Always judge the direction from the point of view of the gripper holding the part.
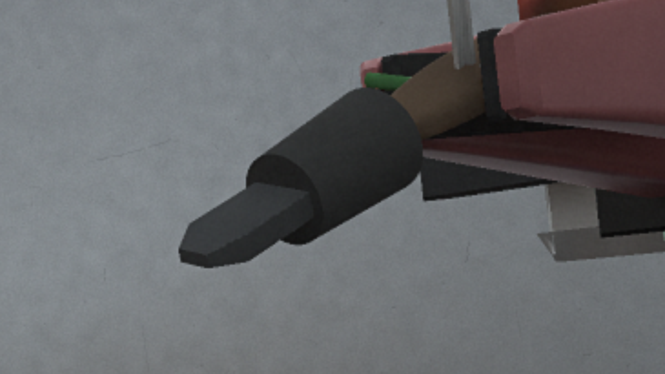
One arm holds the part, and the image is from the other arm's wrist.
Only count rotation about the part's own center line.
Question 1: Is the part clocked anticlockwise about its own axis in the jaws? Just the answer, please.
Yes
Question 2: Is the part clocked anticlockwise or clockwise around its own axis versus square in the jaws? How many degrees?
Anticlockwise, 17 degrees
